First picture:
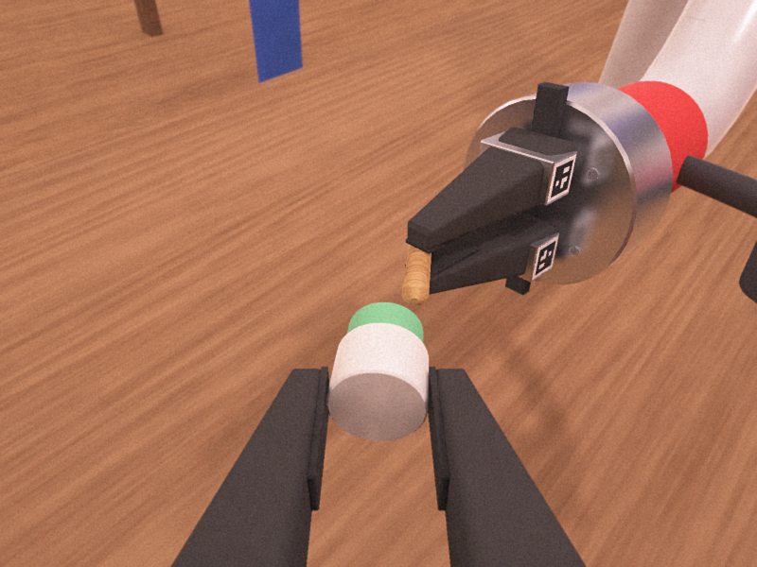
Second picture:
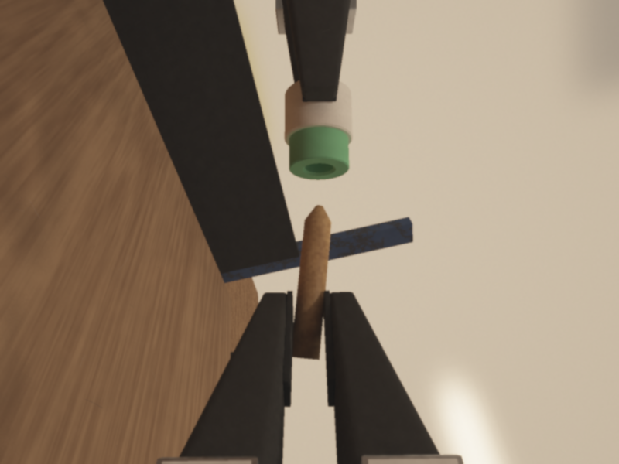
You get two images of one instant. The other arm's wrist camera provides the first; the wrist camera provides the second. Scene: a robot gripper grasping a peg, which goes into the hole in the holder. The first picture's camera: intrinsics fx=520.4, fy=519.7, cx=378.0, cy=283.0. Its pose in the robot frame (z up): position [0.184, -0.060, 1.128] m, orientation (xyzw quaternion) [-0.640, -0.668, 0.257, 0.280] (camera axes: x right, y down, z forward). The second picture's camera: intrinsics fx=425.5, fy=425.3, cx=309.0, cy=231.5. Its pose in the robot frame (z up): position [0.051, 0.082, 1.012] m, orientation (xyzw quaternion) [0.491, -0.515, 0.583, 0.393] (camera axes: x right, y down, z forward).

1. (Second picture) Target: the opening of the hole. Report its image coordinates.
x=319, y=169
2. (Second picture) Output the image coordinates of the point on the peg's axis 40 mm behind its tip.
x=306, y=338
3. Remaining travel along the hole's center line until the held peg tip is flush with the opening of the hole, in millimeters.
15.0 mm
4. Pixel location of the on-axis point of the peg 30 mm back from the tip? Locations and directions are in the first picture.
x=418, y=258
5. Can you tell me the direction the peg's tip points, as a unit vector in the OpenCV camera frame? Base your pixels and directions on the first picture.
[-0.11, 0.46, -0.88]
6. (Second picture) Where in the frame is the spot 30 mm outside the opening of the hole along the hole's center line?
x=320, y=258
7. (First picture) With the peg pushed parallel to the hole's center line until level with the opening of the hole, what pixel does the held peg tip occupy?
x=412, y=333
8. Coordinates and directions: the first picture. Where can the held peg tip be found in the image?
x=414, y=301
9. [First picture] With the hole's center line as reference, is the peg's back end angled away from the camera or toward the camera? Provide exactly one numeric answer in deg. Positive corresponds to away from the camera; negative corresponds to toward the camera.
+6
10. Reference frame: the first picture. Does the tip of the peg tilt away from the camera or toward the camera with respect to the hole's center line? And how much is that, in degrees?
toward, 6 degrees
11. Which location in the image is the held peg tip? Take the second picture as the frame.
x=319, y=206
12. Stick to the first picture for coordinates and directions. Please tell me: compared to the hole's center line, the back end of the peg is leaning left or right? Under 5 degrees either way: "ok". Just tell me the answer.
ok
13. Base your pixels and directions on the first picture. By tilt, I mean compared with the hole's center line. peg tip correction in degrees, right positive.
2
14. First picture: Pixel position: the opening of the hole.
x=385, y=331
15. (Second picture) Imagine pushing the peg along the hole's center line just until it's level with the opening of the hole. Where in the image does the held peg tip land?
x=318, y=161
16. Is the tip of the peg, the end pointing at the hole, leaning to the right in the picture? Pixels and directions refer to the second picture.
Yes
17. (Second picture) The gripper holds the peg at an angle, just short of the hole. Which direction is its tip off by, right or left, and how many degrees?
Right, 6 degrees
